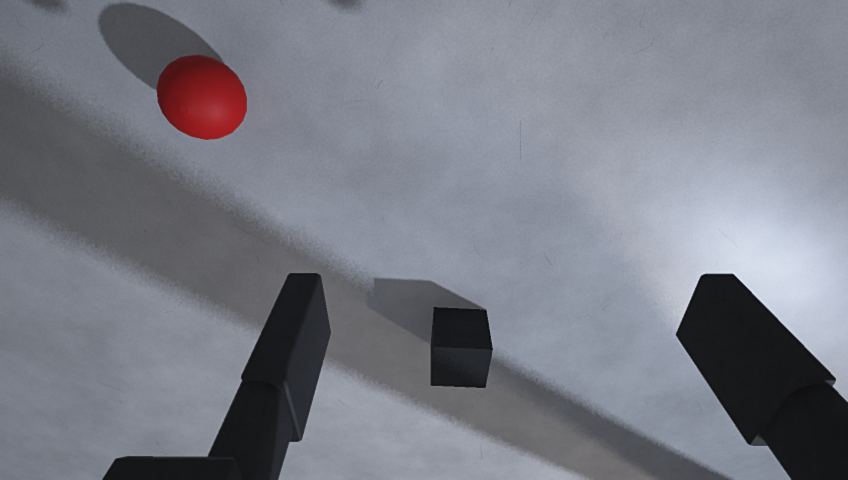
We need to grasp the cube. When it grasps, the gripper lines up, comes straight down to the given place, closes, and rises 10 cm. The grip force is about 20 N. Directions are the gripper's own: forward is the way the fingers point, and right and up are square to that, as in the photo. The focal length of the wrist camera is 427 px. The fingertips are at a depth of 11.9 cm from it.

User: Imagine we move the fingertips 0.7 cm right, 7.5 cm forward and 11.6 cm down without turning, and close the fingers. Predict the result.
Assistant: It's held firmly, and lifts cleanly.

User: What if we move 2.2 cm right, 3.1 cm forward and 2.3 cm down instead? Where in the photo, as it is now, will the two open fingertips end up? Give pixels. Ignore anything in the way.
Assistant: (412, 298) and (685, 298)

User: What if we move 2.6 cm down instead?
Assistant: (337, 367) and (659, 369)

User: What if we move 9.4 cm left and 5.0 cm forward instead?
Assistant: (108, 216) and (368, 216)

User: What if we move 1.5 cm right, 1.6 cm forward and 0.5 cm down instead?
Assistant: (387, 283) and (705, 283)

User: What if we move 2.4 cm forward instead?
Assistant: (341, 256) and (649, 256)

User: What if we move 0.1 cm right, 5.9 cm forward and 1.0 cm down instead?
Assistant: (361, 226) and (607, 226)

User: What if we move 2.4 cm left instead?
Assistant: (242, 304) and (599, 305)
